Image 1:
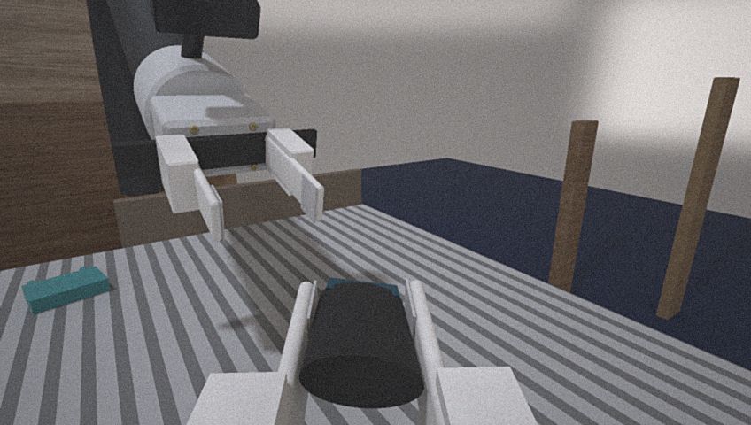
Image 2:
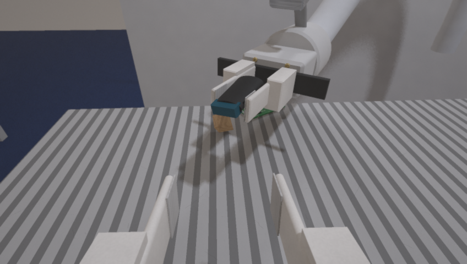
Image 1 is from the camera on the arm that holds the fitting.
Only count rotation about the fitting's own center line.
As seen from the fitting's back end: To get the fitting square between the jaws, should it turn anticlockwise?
Yes
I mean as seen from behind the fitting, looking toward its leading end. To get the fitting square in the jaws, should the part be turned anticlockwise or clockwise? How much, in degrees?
Anticlockwise, 8 degrees
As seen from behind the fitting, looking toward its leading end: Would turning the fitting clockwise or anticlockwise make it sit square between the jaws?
Anticlockwise
